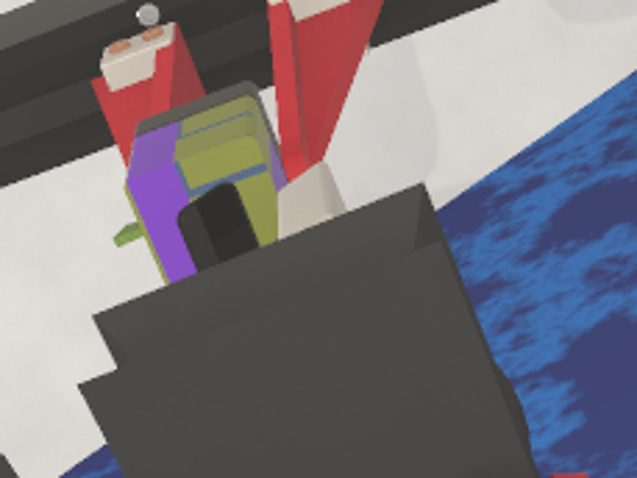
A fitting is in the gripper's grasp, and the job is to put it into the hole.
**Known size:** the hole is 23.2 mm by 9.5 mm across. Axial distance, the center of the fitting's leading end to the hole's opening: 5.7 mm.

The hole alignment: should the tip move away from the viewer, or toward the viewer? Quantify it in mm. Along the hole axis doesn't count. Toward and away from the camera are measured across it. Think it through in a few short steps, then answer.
Tip at (325, 235), hole at (229, 260)
Gap along the axis ≈ 5.7 mm
Pushed straight in, it lands at (324, 222)
Its miss has a component of 33.4 px toward the viewer
Scale that way ≈ 6.07 px/mm
Offset = 33.4 / 6.07 = 5.5 mm
Answer: 5.5 mm away

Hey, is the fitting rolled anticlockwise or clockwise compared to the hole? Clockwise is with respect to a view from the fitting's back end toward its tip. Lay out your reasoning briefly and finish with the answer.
Across its tip, its midline runs from (299, 245) to (352, 224)
Matched to the hole, that would run from (299, 244) to (352, 225)
So it's rolled about 2° anticlockwise
Answer: Anticlockwise

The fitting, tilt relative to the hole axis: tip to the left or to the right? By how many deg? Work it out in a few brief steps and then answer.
Tip at (325, 235)
50 mm back along its center line: (341, 370)
If it were straight, that would be at (341, 370)
The difference has a component of 0.0 px to the right
At about 7.89 px/mm, that's 0.0 / 7.89 = 0.0 mm
Its back end leans asin(0.0 / 50) = 0° that way
Answer: 0 degrees
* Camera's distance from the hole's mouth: 27.5 cm
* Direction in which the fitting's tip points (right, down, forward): [-0.01, -0.46, 0.89]
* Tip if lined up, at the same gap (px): (228, 273)
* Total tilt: 0 degrees
